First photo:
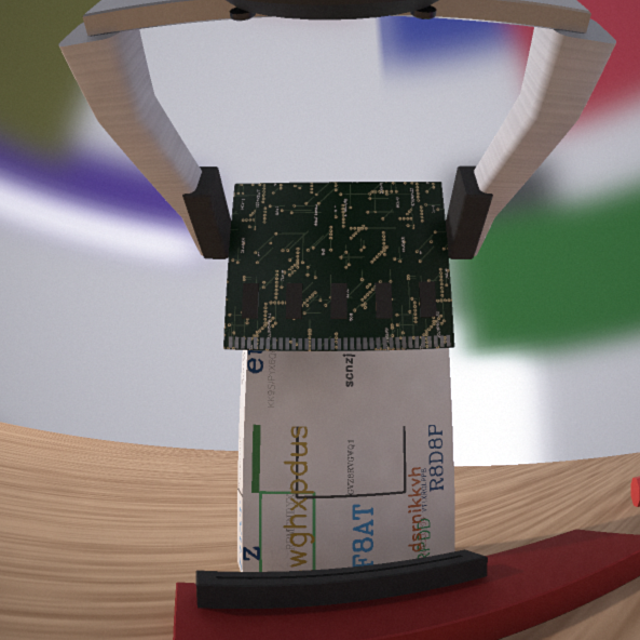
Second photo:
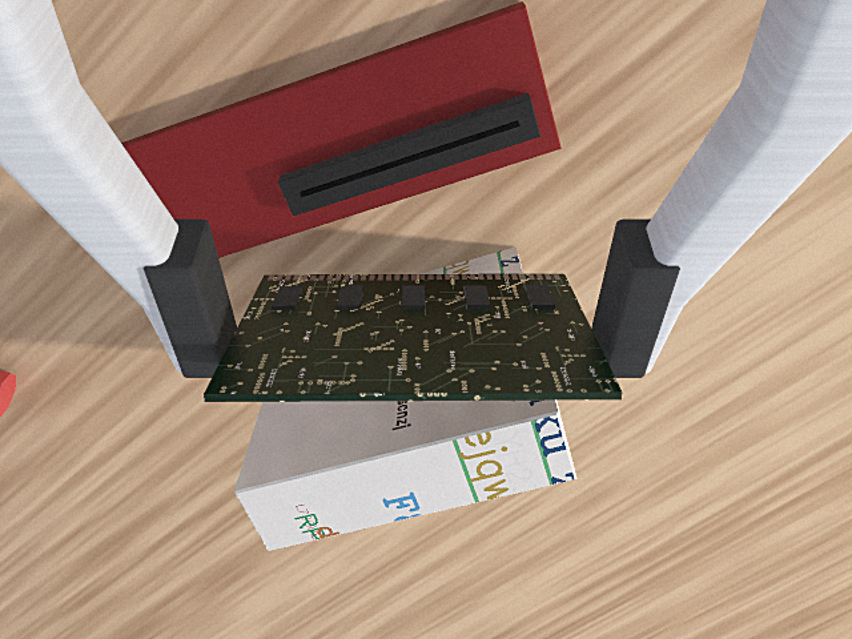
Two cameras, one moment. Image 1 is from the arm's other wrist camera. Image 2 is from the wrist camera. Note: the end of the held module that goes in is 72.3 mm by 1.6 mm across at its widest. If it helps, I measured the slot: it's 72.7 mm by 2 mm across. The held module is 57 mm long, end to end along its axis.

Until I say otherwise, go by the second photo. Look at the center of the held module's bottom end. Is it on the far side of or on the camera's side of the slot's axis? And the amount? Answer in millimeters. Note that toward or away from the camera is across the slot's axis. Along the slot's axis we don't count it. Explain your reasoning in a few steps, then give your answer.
The second photo: leading end at (414, 276), slot at (407, 159)
The first photo: leading end at (338, 351), slot at (349, 573)
Let g be the gap along the axis, d the offset away from the second photo's camera, and s the offset to the right in the second photo
s ≈ 3.5 mm
In the second photo it looks 27.5 mm out along the axis: 0.3 g + 0.95 d - 0.02 s = 27.5
In the first photo it looks 66.3 mm out along the axis: 0.95 g + 0.31 d + 0.01 s = 66.3
Solving: g = 67.2 mm, d = 7.8 mm
Final answer: far side, 7.8 mm
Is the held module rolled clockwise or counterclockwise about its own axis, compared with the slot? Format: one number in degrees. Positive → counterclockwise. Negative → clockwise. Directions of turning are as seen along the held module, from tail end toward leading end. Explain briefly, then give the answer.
Across its leading end, its midline runs from (270, 277) to (558, 276)
Matched to the slot, that would run from (281, 318) to (553, 232)
So it's rolled about 18° clockwise
Final answer: -18
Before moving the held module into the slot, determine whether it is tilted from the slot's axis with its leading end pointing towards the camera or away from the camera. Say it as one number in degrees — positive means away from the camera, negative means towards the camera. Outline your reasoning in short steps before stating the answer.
Leading end at (414, 276)
50 mm back along its center line: (413, 377)
If it were straight, that would be at (411, 396)
The difference has a component of 18.8 px towards the camera
At about 4.53 px/mm, that's 18.8 / 4.53 = 4.2 mm
Its tail end leans asin(4.2 / 50) = 5° that way, so its leading end points away from the camera
Final answer: 5
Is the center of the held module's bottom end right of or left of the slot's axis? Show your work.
Leading end at (414, 276), slot at (407, 159)
Gap along the axis ≈ 67.1 mm
Pushed straight in, it lands at (417, 184)
Its miss has a component of 11.2 px right
Scale that way ≈ 3.16 px/mm
Offset = 11.2 / 3.16 = 3.5 mm
Final answer: right
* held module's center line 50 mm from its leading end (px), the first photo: (337, 201)
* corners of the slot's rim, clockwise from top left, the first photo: (220, 576), (457, 555), (460, 556), (220, 578)
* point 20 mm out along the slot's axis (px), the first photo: (349, 508)
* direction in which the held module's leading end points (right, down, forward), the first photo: [0.01, 0.93, -0.36]
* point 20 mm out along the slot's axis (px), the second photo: (405, 180)
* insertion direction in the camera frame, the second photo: [0.00, -0.49, 0.87]
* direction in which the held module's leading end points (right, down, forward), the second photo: [-0.01, -0.42, 0.91]
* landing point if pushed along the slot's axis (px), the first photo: (338, 565)
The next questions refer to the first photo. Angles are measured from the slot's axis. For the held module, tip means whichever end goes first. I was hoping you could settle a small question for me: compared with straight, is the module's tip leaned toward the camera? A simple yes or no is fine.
No
